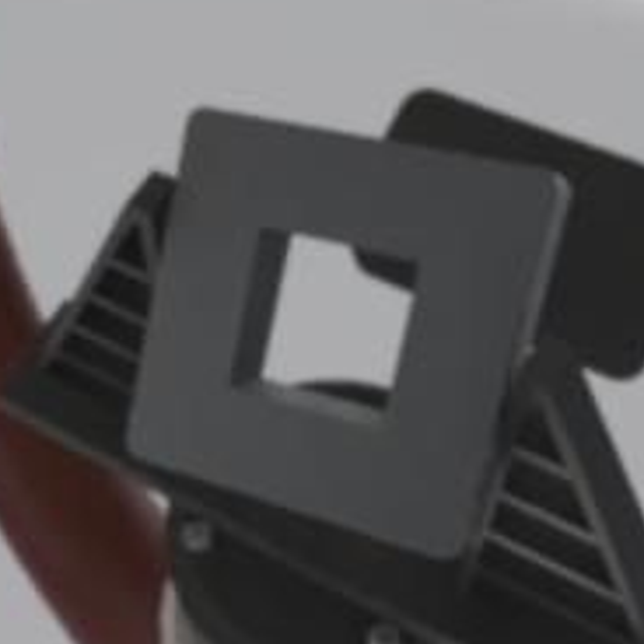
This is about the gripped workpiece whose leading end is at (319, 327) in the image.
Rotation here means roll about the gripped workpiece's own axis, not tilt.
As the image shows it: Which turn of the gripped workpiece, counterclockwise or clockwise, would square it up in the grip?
clockwise
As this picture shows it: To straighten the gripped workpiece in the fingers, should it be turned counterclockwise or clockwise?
clockwise
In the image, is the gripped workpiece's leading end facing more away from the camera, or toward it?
toward
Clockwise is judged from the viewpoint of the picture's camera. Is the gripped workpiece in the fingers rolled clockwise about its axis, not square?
no
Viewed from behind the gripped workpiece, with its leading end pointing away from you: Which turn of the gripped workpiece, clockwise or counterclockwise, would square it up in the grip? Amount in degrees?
10° counterclockwise
